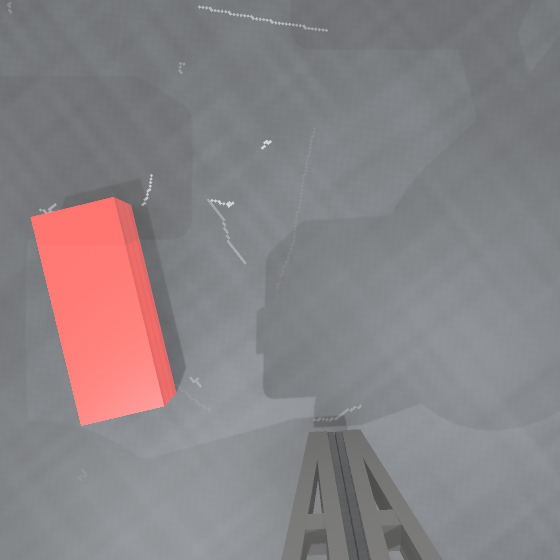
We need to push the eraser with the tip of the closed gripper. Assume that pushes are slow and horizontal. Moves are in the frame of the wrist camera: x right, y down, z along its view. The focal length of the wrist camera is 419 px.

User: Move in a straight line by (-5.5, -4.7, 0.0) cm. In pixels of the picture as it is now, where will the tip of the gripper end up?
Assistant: (121, 256)

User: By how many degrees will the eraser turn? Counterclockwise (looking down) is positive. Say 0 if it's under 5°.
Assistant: 14

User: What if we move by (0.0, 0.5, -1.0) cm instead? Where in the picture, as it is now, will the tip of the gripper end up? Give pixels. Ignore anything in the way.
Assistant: (339, 476)
